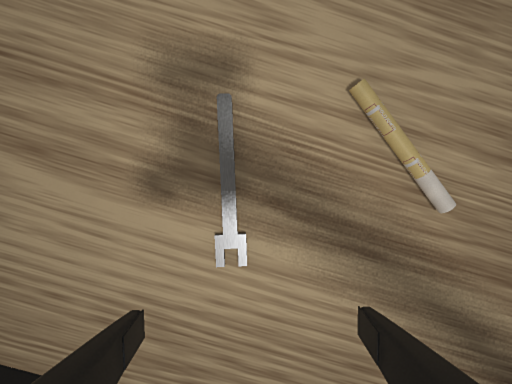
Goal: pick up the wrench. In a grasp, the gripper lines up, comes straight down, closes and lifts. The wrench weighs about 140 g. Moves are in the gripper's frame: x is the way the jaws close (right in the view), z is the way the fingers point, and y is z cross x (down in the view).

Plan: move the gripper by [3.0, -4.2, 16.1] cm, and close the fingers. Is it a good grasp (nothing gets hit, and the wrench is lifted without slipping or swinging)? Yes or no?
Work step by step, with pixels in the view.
Open fingertips: [235, 188] and [329, 187]
Their height above the table: 0.4 cm
Way in: a finger hits the wrench at [234, 195].
Answer: No
